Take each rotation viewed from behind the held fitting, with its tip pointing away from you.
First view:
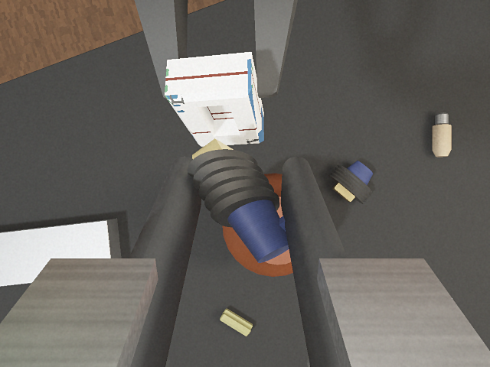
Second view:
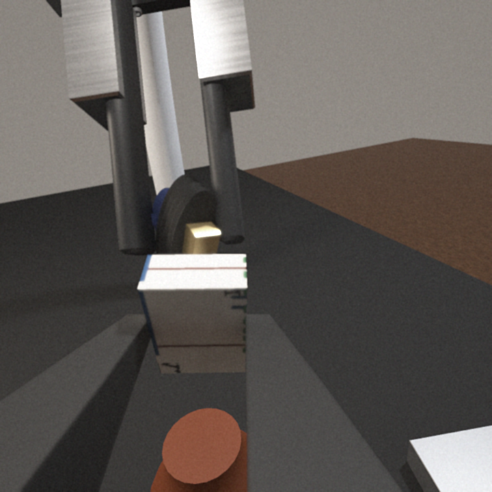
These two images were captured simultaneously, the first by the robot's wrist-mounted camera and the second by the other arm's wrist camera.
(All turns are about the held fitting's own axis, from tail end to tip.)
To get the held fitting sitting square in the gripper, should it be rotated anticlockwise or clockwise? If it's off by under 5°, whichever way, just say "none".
Clockwise
